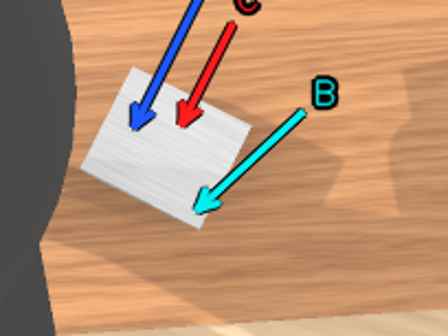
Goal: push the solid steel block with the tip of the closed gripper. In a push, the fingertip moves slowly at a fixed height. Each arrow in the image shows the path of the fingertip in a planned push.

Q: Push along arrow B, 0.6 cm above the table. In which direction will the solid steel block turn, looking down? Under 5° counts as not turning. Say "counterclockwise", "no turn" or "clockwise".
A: clockwise
